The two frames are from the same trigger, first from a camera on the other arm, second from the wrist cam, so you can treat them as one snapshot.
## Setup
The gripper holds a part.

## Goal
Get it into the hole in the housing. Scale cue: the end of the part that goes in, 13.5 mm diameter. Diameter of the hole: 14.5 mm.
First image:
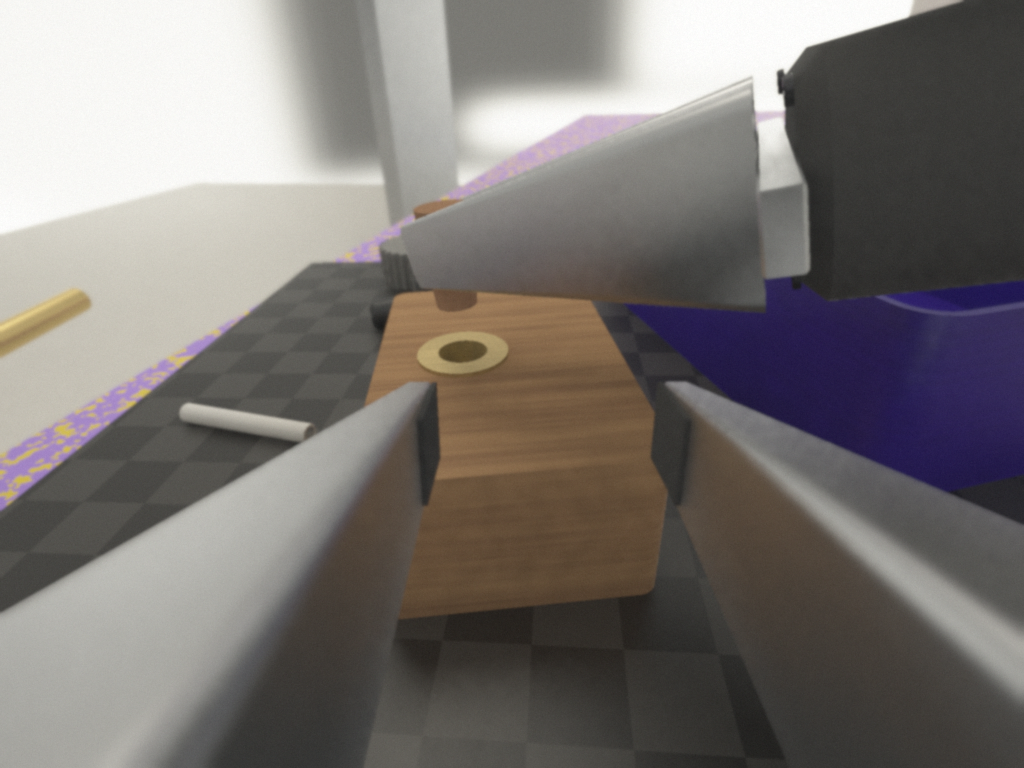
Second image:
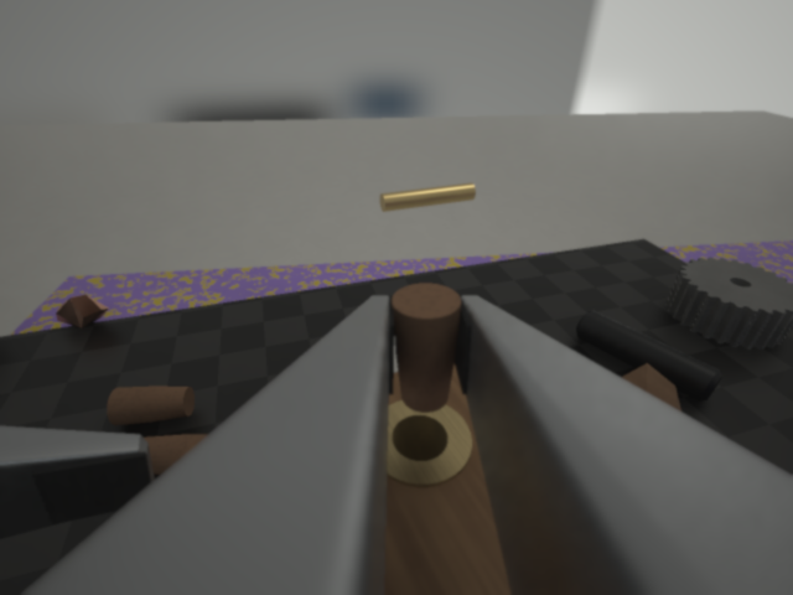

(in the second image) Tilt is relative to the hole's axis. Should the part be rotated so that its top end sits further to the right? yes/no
yes
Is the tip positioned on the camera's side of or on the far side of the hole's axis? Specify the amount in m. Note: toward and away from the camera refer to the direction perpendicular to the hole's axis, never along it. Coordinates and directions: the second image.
0.0007 m to the far side
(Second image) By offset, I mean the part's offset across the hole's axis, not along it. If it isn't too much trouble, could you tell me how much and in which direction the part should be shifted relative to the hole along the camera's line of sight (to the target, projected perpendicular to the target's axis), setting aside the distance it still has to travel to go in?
0.7 mm toward the camera
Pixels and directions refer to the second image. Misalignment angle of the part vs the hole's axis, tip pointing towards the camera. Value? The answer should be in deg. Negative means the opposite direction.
3.2
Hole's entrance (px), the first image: [462, 351]
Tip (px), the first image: [457, 303]
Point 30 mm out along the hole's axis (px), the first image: [453, 249]
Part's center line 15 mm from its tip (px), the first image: [448, 251]
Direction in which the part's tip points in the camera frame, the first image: [0.10, 0.85, 0.51]
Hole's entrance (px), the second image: [419, 436]
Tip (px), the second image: [424, 395]
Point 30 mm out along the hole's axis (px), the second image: [424, 347]
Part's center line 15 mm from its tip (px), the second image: [425, 345]
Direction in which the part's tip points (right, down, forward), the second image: [0.02, 0.86, 0.51]
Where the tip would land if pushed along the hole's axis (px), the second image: [422, 434]
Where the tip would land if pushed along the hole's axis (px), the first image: [461, 349]
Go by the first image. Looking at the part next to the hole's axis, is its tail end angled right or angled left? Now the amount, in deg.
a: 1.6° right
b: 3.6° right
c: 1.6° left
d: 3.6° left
d
